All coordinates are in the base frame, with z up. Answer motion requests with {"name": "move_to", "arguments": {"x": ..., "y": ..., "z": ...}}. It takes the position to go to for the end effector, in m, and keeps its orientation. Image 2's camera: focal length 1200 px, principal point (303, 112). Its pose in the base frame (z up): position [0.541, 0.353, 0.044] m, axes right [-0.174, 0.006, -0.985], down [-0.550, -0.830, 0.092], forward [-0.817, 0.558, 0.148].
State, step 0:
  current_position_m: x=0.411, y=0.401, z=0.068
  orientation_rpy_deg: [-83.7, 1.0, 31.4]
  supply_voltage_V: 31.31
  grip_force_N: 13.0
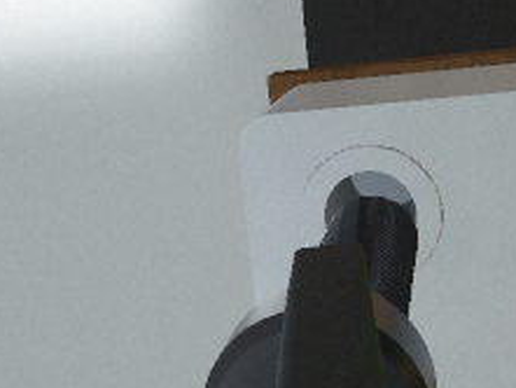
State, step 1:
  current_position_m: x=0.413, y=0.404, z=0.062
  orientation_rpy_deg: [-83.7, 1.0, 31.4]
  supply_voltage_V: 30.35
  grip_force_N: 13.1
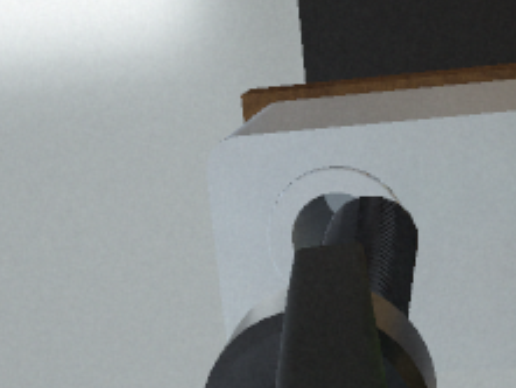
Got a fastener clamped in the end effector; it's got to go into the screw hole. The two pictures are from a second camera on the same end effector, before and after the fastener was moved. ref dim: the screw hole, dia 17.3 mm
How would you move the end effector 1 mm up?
{"name": "move_to", "arguments": {"x": 0.413, "y": 0.404, "z": 0.063}}

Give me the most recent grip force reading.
13.1 N
